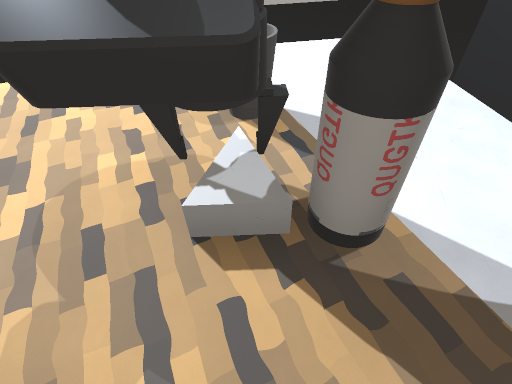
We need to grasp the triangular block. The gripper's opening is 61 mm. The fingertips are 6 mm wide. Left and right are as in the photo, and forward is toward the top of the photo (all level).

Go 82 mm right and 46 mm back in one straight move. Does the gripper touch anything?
Yes.
